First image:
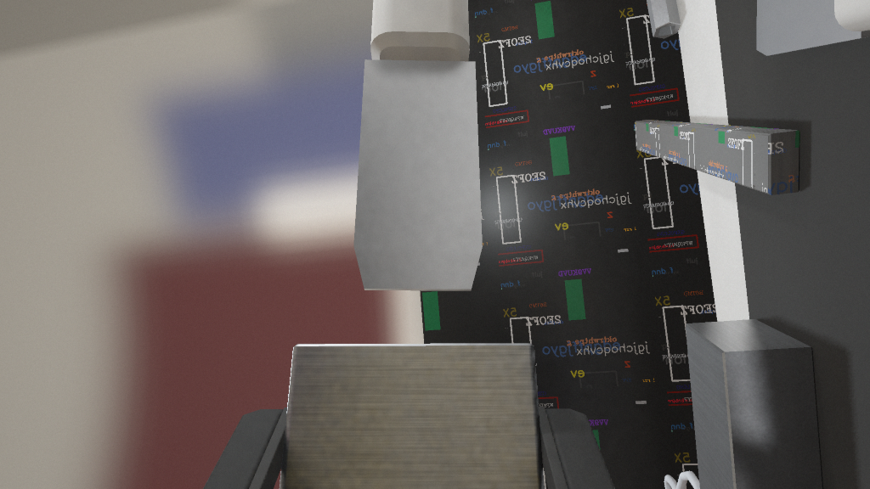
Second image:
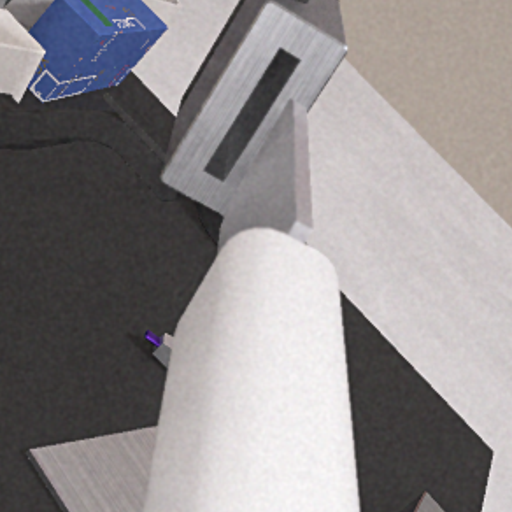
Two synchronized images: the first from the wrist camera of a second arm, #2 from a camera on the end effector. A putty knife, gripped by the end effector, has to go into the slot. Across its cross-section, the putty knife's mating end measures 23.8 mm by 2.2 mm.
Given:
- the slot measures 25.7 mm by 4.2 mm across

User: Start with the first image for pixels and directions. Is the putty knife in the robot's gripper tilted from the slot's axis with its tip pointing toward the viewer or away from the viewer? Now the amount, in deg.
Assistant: 0°
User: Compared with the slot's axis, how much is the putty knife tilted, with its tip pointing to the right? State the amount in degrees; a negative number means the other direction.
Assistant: 0
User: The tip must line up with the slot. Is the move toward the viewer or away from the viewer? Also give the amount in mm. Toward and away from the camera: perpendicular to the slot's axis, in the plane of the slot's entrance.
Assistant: 2.8 mm toward
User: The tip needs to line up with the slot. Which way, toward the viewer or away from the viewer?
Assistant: toward
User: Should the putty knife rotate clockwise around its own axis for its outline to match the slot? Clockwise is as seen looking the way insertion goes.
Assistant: yes
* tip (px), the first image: (417, 289)
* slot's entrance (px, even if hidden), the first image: (415, 352)
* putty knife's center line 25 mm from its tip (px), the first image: (419, 168)
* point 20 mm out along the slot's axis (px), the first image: (417, 241)
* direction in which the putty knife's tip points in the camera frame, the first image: [0.00, 0.93, -0.37]
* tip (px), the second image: (263, 150)
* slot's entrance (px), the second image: (250, 116)
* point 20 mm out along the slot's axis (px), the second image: (246, 160)
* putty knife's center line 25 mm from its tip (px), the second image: (260, 214)
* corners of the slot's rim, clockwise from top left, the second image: (279, 46), (301, 60), (223, 182), (202, 170)
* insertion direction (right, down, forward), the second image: [0.00, -0.47, 0.88]
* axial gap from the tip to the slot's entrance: 11.8 mm
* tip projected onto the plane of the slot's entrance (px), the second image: (264, 125)
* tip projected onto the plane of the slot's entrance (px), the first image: (417, 355)
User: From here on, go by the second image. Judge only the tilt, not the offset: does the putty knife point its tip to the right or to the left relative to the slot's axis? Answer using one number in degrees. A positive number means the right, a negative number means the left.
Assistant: 0
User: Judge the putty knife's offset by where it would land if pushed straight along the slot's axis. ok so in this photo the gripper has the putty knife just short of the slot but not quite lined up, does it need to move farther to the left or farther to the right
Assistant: farther to the left
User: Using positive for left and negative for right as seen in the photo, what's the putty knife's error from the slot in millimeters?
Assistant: -2.5 mm
